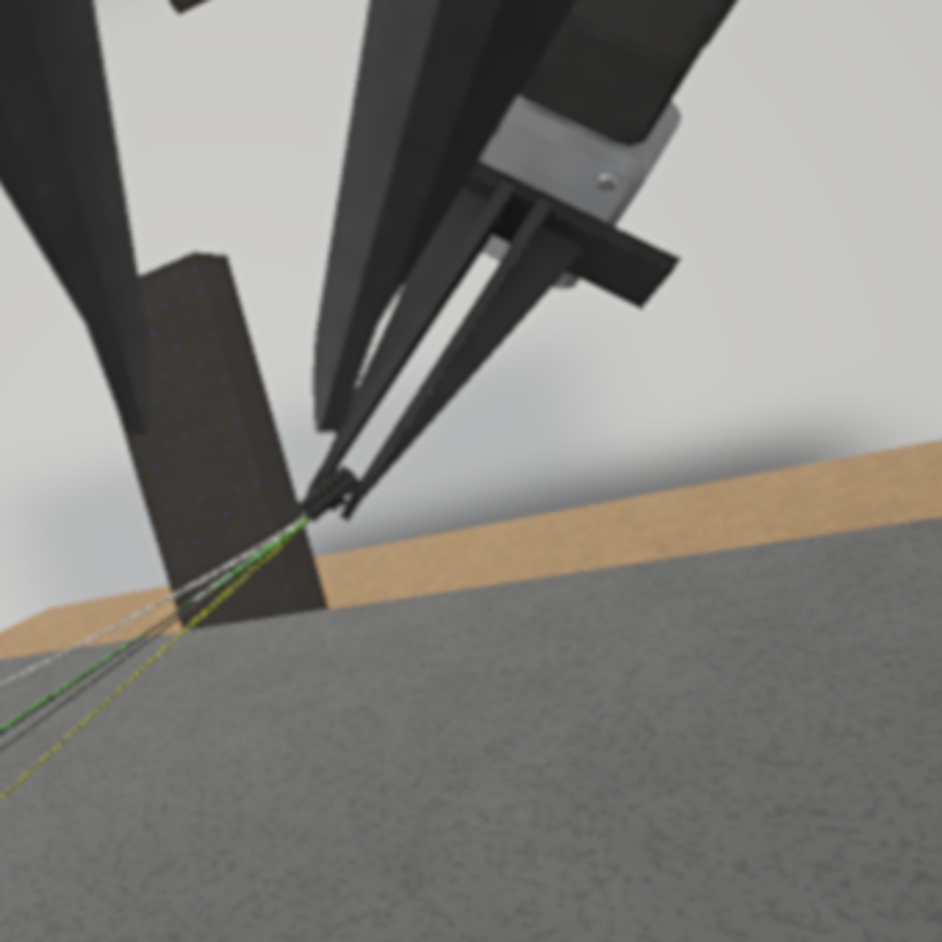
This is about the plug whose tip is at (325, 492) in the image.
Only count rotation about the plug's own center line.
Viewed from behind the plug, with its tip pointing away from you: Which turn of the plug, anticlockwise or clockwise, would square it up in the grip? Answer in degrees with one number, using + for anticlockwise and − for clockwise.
-19
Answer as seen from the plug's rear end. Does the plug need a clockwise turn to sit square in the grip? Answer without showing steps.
Yes
